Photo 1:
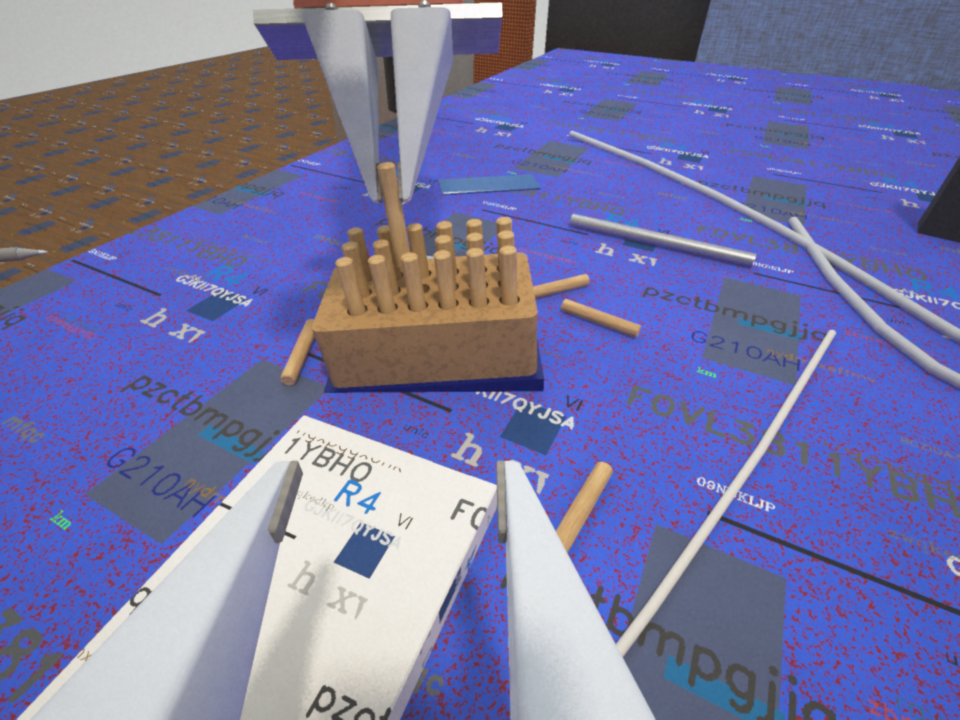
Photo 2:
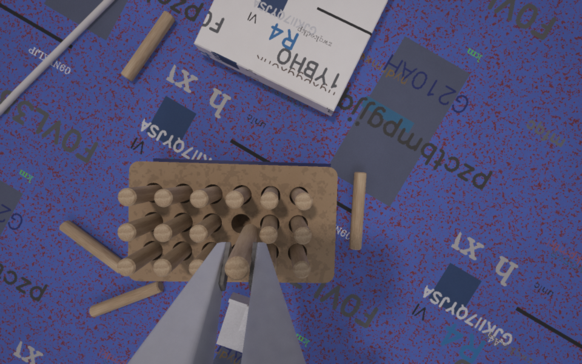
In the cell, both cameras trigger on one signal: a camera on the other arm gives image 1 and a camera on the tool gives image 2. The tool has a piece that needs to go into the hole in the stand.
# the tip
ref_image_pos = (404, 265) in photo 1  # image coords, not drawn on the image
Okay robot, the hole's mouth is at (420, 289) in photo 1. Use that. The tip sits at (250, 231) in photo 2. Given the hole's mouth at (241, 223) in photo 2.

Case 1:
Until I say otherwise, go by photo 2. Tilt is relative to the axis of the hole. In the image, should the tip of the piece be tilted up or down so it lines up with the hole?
down
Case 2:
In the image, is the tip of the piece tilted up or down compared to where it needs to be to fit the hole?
up
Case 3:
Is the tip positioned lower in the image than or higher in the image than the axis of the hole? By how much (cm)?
0.14 cm lower
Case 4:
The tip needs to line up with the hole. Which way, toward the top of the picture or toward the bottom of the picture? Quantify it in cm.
0.14 cm up
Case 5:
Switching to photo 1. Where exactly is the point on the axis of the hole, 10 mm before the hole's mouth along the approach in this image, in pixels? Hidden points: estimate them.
(416, 269)
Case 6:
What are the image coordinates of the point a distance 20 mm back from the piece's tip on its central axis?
(396, 220)
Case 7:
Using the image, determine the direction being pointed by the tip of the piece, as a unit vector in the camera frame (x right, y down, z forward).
[0.07, 0.78, 0.62]
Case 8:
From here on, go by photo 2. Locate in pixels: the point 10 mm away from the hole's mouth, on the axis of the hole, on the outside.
(238, 227)
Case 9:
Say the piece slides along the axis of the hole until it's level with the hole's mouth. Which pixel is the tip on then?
(252, 226)
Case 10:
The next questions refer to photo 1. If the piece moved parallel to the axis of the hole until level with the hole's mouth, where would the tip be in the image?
(408, 288)
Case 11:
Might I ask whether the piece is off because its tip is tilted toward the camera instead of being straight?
Yes
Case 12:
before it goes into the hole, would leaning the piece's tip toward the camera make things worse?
yes
